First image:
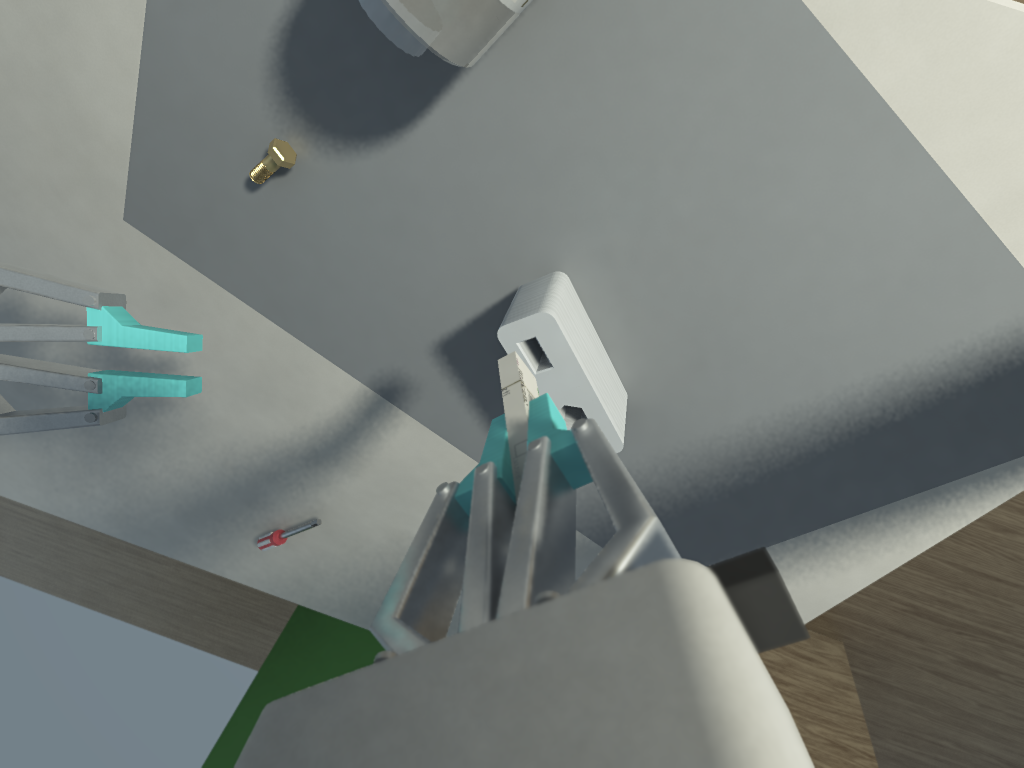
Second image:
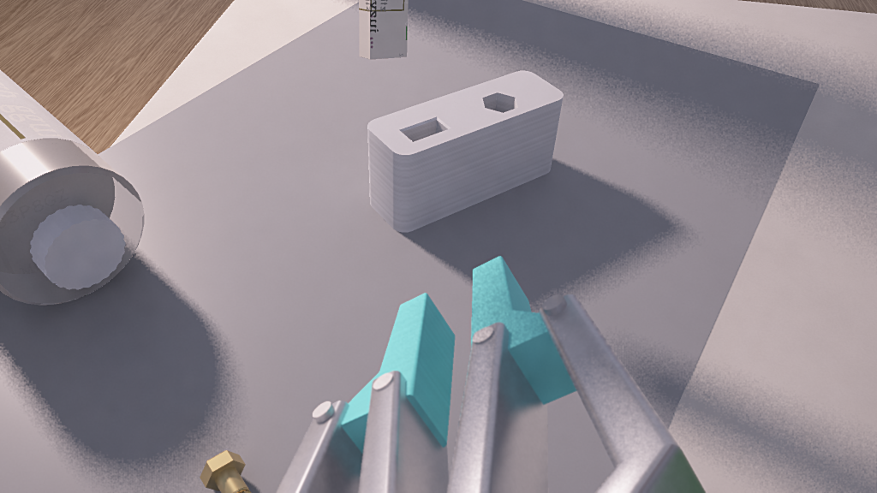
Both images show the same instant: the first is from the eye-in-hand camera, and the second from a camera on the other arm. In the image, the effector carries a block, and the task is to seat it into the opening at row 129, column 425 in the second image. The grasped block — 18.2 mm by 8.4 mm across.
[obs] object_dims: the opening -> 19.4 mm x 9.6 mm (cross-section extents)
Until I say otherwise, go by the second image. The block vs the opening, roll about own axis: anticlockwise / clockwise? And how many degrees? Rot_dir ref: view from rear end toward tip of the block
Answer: 0 degrees

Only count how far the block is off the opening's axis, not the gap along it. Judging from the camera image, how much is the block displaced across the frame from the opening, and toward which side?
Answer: 19 mm toward the left

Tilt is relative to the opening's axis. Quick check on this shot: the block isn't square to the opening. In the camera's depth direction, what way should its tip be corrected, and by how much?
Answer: Away from the camera, 20°

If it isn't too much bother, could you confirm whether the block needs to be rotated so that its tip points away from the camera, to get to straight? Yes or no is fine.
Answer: Yes

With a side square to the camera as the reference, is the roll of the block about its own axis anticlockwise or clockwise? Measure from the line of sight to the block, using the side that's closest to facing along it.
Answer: Anticlockwise

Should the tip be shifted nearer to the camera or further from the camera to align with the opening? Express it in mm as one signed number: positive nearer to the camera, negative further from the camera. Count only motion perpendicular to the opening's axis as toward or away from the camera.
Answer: -2

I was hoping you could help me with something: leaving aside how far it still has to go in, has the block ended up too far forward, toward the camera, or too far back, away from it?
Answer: forward
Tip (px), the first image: [517, 369]
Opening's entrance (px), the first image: [535, 356]
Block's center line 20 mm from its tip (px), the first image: [522, 400]
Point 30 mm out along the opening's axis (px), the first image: [522, 392]
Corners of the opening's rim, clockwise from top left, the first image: [518, 343], [534, 338], [552, 367], [535, 372]
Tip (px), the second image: [383, 57]
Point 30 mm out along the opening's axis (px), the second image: [427, 69]
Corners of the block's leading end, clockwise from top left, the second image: [359, 56], [395, 54], [406, 57], [369, 59]
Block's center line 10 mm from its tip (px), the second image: [383, 32]
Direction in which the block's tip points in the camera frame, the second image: [-0.04, 0.92, 0.39]
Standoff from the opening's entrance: 37 mm
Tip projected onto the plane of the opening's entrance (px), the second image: [384, 131]
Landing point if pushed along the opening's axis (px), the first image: [534, 324]
